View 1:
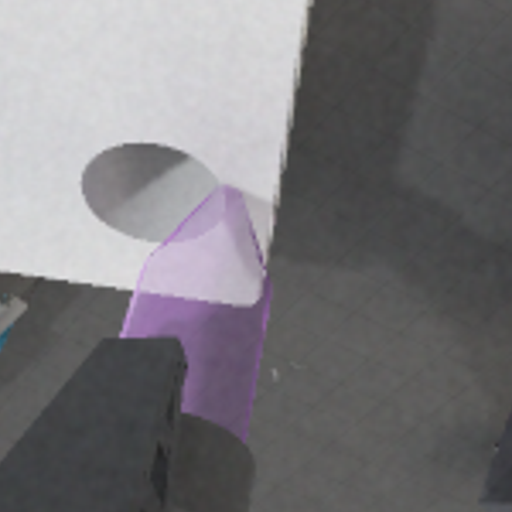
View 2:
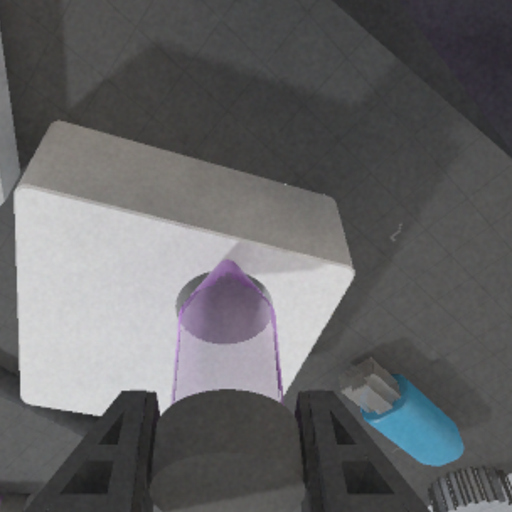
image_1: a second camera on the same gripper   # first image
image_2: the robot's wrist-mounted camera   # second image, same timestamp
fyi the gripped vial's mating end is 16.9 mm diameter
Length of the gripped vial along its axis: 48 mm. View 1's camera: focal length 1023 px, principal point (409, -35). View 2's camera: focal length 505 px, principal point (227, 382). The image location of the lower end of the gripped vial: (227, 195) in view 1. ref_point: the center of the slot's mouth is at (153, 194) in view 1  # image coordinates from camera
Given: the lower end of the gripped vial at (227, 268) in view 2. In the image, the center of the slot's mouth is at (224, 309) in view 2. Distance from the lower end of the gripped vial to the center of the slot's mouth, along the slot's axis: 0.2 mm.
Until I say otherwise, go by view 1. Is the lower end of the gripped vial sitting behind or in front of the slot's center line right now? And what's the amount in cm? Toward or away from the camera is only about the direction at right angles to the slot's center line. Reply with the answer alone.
In front, 0.36 cm
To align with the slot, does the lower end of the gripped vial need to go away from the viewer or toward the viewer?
Away
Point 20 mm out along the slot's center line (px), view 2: (223, 382)
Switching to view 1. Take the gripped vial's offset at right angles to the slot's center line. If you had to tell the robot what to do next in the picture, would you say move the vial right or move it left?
I'd say move it left.
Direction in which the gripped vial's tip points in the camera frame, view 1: [0.03, -0.57, 0.82]
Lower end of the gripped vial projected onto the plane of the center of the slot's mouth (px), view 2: (227, 268)
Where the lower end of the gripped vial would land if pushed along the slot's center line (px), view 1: (227, 194)
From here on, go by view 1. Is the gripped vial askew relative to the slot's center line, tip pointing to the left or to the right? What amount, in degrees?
0 degrees
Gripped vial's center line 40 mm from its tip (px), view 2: (227, 442)
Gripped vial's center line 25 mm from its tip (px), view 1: (189, 351)
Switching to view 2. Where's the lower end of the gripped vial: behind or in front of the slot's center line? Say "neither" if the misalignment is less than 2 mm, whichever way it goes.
In front
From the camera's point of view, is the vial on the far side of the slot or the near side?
The near side
